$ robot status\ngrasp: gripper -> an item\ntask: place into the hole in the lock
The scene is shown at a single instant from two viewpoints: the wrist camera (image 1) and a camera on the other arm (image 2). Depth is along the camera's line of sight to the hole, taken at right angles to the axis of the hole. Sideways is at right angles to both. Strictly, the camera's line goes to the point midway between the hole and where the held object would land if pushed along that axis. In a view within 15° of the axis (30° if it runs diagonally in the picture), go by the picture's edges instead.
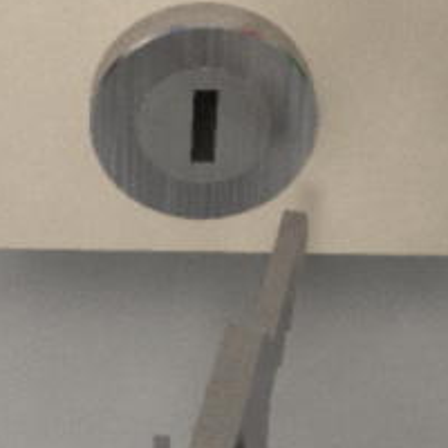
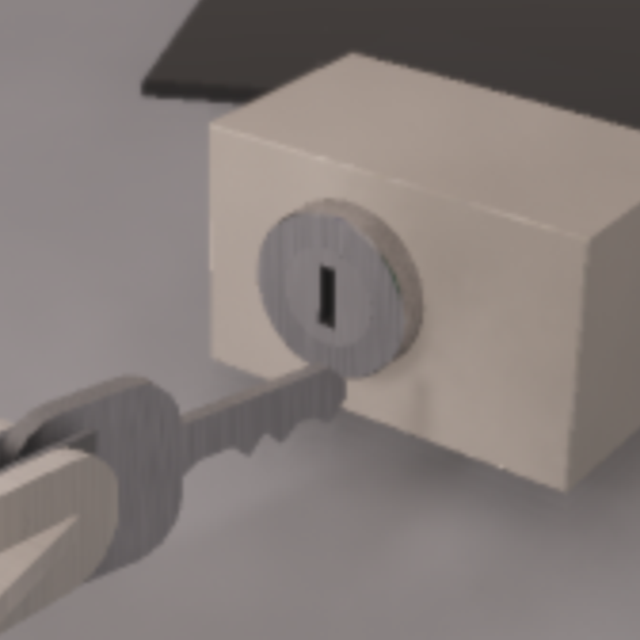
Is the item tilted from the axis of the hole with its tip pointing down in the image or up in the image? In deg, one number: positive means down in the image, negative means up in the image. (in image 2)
10

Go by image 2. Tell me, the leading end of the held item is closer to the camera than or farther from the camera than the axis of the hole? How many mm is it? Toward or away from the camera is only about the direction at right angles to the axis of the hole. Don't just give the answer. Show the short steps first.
Image 2: tip at (341, 386), hole at (327, 297)
Image 1: tip at (297, 230), hole at (204, 126)
Let g be the gap along the axis, d the offset away from image 2's camera, and s the offset downward in image 2
s ≈ 11.3 mm
In image 2 it looks 4.9 mm out along the axis: 0.68 g + 0.73 d - 0.02 s = 4.9
In image 1 it looks 8.8 mm across the axis (right is positive): -0.8 d + 0.61 s = 8.8
Solving: g = 10.1 mm, d = -2.4 mm
Final answer: Closer, 2.4 mm

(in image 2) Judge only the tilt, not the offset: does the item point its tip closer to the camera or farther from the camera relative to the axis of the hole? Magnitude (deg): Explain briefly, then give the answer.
Tip at (341, 386)
30 mm back along its center line: (162, 457)
If it were straight, that would be at (203, 481)
The difference has a component of 27.1 px farther from the camera
At about 5.16 px/mm, that's 27.1 / 5.16 = 5.3 mm
Its rear end leans asin(5.3 / 30) = 10° that way, so its tip points closer to the camera
Final answer: Closer, 10°

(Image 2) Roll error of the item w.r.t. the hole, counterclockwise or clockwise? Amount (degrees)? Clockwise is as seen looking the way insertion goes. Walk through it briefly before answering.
Across its tip, its midline runs from (341, 395) to (341, 378)
Matched to the hole, that would run from (340, 395) to (341, 378)
So it's rolled about 1° counterclockwise
Final answer: Counterclockwise, 1°
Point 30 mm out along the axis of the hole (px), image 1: (219, 298)
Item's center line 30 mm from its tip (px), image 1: (247, 423)
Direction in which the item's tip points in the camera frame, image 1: [0.25, -0.38, 0.89]
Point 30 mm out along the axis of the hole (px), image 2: (193, 381)
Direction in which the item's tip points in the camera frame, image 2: [0.83, -0.29, 0.48]
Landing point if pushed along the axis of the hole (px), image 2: (383, 357)
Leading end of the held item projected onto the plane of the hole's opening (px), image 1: (287, 177)
